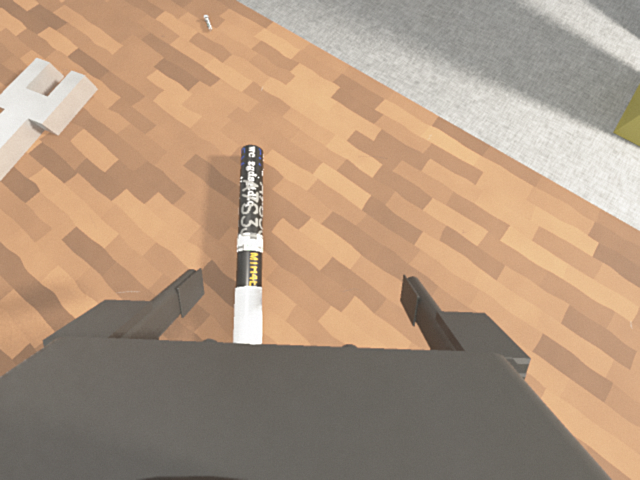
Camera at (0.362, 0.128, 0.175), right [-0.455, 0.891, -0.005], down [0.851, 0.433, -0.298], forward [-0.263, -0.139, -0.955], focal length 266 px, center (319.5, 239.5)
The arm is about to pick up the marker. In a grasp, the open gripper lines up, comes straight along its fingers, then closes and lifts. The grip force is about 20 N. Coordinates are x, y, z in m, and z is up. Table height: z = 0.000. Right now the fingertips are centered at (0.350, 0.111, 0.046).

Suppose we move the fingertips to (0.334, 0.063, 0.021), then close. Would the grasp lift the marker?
No.
